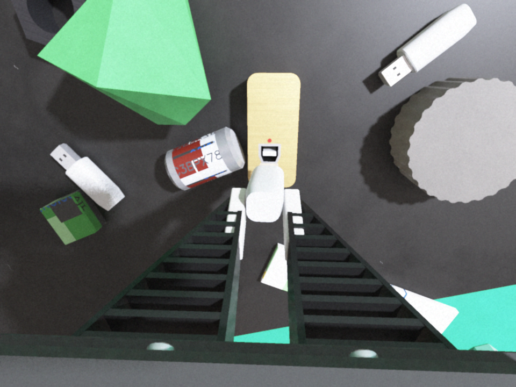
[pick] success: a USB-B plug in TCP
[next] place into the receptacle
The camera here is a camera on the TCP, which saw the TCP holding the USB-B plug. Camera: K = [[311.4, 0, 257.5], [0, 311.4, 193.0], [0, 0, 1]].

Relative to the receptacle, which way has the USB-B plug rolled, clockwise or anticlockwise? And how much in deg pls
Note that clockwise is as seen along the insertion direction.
clockwise, 1°
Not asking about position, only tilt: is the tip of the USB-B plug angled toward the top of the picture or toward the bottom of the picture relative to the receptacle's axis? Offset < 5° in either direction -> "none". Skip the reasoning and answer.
none
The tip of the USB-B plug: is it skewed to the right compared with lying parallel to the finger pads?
yes
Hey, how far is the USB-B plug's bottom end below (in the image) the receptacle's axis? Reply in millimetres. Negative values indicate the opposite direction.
+3.2
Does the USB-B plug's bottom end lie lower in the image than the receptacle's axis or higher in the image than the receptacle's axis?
lower
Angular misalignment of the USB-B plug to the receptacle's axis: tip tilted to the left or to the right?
right
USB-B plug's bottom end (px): [269, 171]
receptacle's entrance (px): [269, 153]
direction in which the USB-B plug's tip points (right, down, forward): [0.08, -0.34, 0.94]
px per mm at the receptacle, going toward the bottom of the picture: 2.0
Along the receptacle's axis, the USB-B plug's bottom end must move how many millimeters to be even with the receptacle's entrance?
Hard to tell when looking along the axis: roughly 9 to 26 mm. A look from the side would settle it.
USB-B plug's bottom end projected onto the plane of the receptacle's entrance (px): [269, 160]
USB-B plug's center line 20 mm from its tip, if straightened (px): [268, 186]
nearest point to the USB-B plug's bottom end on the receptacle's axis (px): [269, 164]
